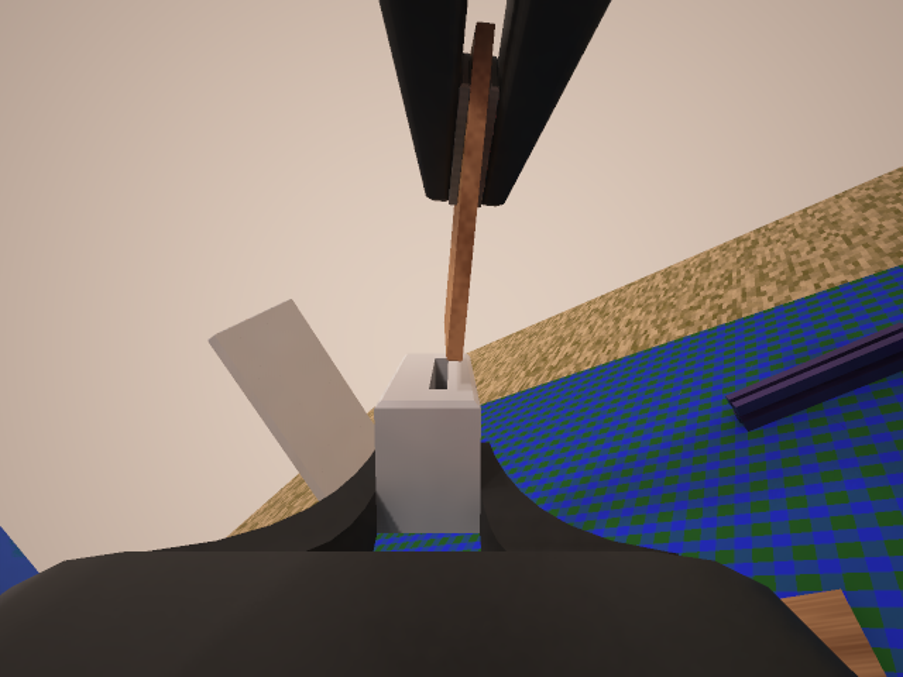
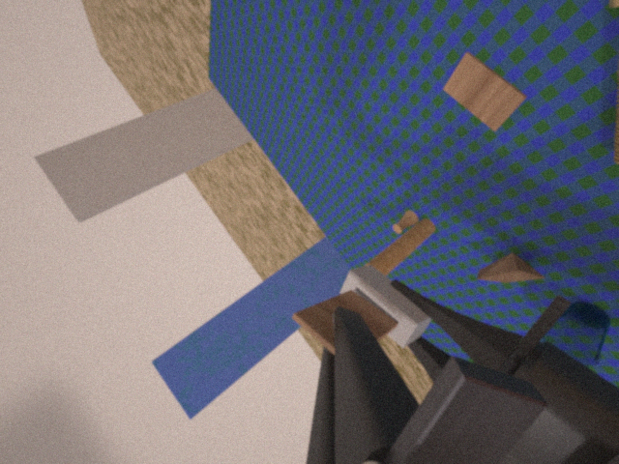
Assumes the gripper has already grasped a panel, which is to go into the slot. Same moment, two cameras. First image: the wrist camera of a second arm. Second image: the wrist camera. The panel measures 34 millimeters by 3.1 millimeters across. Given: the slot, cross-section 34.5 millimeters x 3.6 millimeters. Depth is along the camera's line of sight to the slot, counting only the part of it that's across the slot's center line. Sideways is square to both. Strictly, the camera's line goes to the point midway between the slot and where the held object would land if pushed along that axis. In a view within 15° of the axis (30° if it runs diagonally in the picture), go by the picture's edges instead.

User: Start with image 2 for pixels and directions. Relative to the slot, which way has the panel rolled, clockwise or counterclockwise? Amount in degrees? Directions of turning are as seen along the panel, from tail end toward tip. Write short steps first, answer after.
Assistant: Across its tip, its midline runs from [350, 291] to [397, 325]
Matched to the slot, that would run from [350, 290] to [397, 326]
So it's rolled about 2° counterclockwise
=> counterclockwise, 2 deg
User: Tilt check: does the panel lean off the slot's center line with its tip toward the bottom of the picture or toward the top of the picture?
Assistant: up
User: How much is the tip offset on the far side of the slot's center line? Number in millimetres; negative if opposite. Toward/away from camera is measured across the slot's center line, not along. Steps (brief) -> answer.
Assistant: Image 2: tip at [373, 307], slot at [375, 305]
Image 1: tip at [451, 339], slot at [440, 371]
Let g be the gap along the axis, d the offset away from image 2's camera, and s the offset downward in image 2
s ≈ 0.7 mm
In image 2 it looks 1.8 mm out along the axis: 0.59 g + 0.8 d = 1.8
In image 1 it looks 7.2 mm out along the axis: 0.98 g + 0.11 d - 0.17 s = 7.2
Solving: g = 7.9 mm, d = -3.6 mm
=> -3.6
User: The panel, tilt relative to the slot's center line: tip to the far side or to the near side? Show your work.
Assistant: If it were straight, the panel would be seen about 37° from end-on
It's seen about 30° from end-on
Its tail end leans 37 - 30 = 7° to the near side, so its tip points to the far side
=> far side
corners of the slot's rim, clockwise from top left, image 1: [435, 358], [448, 358], [447, 389], [428, 389]
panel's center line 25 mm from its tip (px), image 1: [462, 225]
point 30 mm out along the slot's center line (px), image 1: [439, 239]
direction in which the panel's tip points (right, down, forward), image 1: [-0.09, 0.96, 0.25]
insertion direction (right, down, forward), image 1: [0.00, 0.99, 0.15]
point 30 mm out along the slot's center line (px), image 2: [345, 318]
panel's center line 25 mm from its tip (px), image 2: [352, 319]
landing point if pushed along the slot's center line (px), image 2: [380, 304]
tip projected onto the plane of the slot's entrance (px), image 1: [451, 373]
